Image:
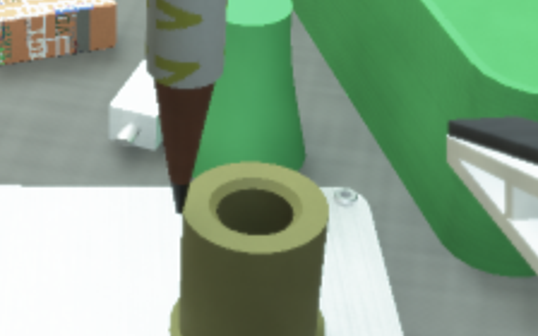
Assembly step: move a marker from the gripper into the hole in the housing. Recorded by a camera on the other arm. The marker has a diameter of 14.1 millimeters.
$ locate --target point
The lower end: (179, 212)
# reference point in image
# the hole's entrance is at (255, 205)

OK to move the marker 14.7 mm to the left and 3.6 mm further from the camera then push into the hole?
No. That move goes the wrong way. Shift the marker 14.7 mm to the right and 3.6 mm further from the camera. Then slide it straight in.
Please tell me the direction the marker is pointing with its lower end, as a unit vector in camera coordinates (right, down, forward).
[-0.09, 0.89, 0.45]
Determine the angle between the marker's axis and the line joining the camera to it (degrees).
51
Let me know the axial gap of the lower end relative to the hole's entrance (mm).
0.2
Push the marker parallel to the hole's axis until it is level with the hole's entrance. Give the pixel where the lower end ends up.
(179, 212)
